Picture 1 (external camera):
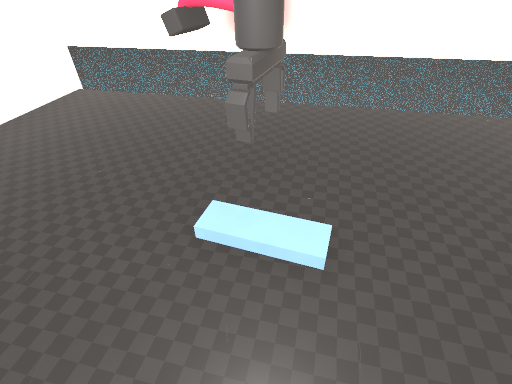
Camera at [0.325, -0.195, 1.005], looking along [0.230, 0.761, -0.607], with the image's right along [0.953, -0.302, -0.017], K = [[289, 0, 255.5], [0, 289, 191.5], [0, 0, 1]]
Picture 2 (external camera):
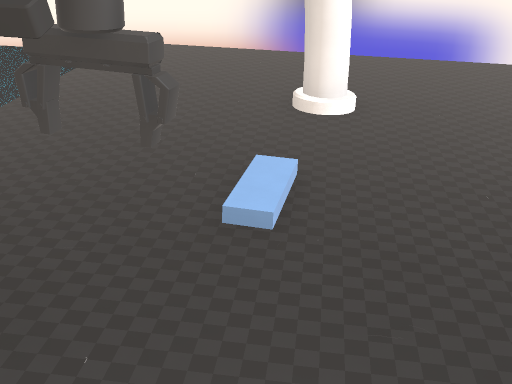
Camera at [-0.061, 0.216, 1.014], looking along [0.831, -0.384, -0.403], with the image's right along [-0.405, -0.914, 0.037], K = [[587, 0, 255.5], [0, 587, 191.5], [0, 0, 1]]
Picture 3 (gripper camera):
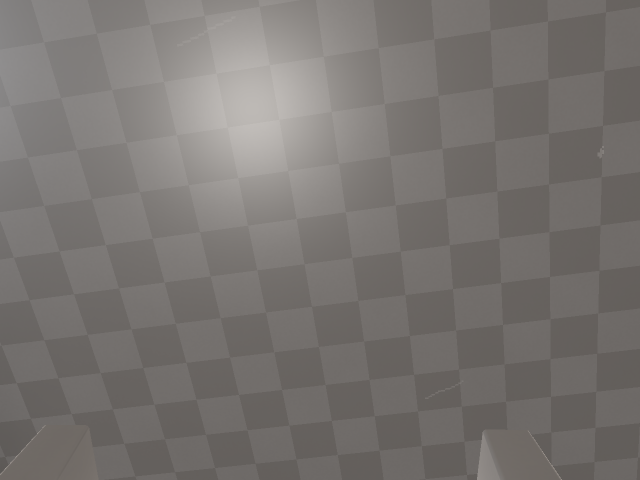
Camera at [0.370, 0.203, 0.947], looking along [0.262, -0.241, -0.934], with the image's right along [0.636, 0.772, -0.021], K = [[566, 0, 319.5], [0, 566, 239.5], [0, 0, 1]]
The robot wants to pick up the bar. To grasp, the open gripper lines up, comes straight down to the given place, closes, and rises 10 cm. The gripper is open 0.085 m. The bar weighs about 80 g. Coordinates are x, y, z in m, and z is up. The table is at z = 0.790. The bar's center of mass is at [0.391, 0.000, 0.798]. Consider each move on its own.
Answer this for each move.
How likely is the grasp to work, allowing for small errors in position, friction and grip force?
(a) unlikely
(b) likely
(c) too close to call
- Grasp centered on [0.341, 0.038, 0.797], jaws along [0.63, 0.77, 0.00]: b
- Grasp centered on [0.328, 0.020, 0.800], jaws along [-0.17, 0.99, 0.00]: a
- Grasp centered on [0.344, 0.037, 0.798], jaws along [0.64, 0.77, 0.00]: b
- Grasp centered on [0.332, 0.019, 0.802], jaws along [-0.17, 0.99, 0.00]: a
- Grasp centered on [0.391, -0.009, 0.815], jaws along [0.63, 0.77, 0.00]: a
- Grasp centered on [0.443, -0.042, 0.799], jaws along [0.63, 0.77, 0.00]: b
